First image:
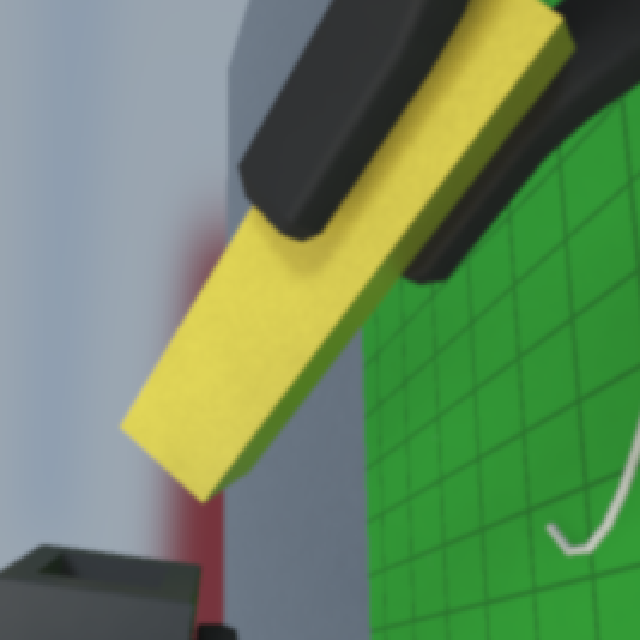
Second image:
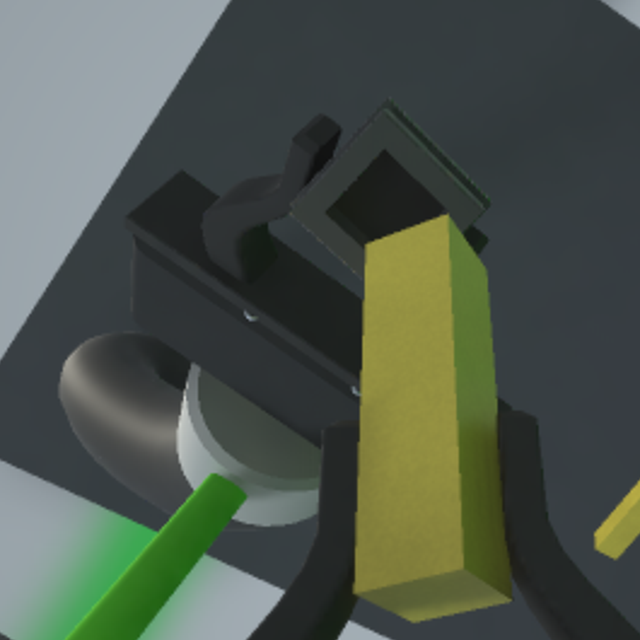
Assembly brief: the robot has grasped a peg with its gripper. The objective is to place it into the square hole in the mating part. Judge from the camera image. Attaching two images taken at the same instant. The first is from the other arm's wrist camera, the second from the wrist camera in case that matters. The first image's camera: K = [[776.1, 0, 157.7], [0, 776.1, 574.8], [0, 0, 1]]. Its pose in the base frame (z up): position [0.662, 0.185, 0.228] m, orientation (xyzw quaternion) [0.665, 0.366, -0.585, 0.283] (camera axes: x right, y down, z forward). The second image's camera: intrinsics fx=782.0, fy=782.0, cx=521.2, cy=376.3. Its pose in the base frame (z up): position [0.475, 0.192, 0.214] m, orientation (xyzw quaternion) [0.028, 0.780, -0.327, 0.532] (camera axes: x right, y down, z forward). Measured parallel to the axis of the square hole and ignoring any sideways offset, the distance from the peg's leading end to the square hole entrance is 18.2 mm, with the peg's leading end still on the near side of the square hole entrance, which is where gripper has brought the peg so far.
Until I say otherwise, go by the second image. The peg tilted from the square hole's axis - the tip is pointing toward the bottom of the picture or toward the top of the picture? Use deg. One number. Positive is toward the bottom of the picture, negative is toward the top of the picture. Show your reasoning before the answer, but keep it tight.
Tip at (428, 257)
50 mm back along its center line: (434, 524)
If it were straight, that would be at (418, 340)
The difference has a component of 215.4 px toward the bottom of the picture
At about 7.2 px/mm, that's 215.4 / 7.2 = 29.9 mm
Its tail end leans asin(29.9 / 50) = 37° that way, so its tip points toward the top of the picture
Final answer: -37
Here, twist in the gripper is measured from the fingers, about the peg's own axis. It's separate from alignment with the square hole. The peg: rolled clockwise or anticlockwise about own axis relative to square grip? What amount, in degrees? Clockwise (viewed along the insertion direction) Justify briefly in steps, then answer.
Across its tip, its midline runs from (389, 271) to (468, 243)
Square in the fingers, that would run from (383, 259) to (472, 255)
So it's rolled about 24° anticlockwise
Final answer: anticlockwise, 24 degrees
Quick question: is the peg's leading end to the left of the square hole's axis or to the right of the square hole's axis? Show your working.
Tip at (428, 257), square hole at (387, 212)
Gap along the axis ≈ 18.2 mm
Pushed straight in, it lands at (430, 239)
Its miss has a component of 41.4 px to the right
Scale that way ≈ 5.17 px/mm
Offset = 41.4 / 5.17 = 8.0 mm
Final answer: right
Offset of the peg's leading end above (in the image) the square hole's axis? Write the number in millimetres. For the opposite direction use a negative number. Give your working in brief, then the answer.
Tip at (428, 257), square hole at (387, 212)
Gap along the axis ≈ 18.2 mm
Pushed straight in, it lands at (430, 239)
Its miss has a component of 27.6 px toward the bottom of the picture
Scale that way ≈ 5.17 px/mm
Offset = 27.6 / 5.17 = 5.3 mm
Final answer: -5.3
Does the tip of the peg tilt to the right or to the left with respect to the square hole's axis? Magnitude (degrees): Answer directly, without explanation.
left, 1 degree
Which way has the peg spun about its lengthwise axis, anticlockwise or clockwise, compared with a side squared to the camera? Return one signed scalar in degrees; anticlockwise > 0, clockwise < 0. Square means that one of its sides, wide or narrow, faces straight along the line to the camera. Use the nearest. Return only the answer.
27
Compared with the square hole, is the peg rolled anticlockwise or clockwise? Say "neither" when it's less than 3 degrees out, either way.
clockwise
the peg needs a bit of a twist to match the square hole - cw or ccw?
ccw
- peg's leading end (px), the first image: (187, 450)
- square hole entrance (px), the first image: (107, 569)
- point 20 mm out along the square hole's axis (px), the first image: (121, 430)
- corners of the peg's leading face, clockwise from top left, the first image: (119, 427), (174, 405), (249, 472), (202, 502)
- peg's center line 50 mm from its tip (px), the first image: (430, 96)
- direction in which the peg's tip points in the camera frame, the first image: [-0.48, 0.64, 0.60]
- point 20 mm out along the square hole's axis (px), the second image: (379, 228)
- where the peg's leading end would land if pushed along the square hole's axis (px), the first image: (172, 575)
